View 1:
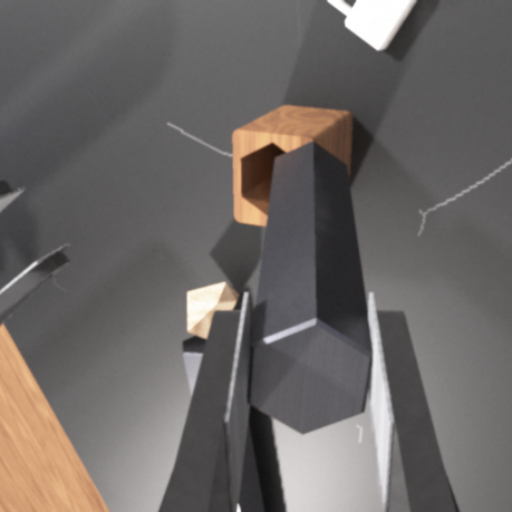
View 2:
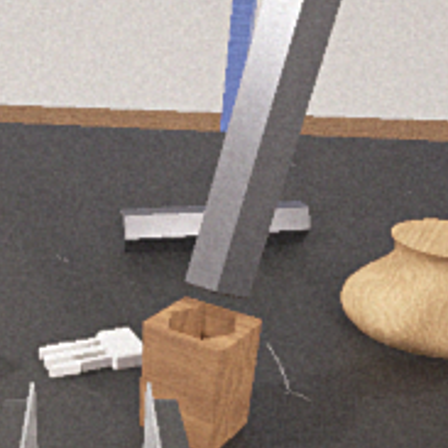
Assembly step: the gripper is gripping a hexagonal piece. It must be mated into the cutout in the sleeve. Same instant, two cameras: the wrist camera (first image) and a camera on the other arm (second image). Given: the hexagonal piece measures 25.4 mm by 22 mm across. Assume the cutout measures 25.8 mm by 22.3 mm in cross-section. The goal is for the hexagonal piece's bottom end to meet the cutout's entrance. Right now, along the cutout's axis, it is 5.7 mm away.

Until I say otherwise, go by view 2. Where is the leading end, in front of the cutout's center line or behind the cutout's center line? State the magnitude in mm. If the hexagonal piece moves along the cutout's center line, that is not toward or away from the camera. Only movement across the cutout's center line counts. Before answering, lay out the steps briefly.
View 2: leading end at [216, 289], cutout at [202, 322]
View 1: leading end at [309, 180], cutout at [272, 181]
Let g be the gap along the axis, d the offset away from view 2's camera, and s the offset to the right in view 2
s ≈ 3.5 mm
In view 2 it looks 11.5 mm out along the axis: 0.9 g + 0.44 d = 11.5
In view 1 it looks -9.4 mm out along the axis: 0.47 g - 0.87 d + 0.16 s = -9.4
Solving: g = 5.7 mm, d = 14.5 mm
So: 14.5 mm behind

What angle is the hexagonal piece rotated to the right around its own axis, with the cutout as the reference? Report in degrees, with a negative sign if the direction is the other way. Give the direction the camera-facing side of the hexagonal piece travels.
-4

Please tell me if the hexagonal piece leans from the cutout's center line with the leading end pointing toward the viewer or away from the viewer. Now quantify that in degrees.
17 degrees toward

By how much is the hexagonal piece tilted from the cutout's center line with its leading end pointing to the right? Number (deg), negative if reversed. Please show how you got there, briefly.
Leading end at [216, 289]
50 mm back along its center line: [261, 139]
If it were straight, that would be at [232, 137]
The difference has a component of 30.3 px to the right
At about 3.24 px/mm, that's 30.3 / 3.24 = 9.4 mm
Its tail end leans asin(9.4 / 50) = 11° that way, so its leading end points to the left
So: -11

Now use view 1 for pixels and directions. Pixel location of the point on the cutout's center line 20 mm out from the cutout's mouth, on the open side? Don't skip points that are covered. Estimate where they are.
[247, 200]

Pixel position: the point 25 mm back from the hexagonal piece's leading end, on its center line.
[309, 209]

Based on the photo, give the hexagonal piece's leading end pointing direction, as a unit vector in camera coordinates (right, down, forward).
[0.00, -0.49, 0.87]

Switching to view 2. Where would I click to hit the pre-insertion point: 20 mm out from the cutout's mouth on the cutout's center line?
[207, 265]

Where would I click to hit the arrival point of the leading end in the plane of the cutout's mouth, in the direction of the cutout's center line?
[214, 304]

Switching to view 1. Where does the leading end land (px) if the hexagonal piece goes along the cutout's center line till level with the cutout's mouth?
[315, 175]
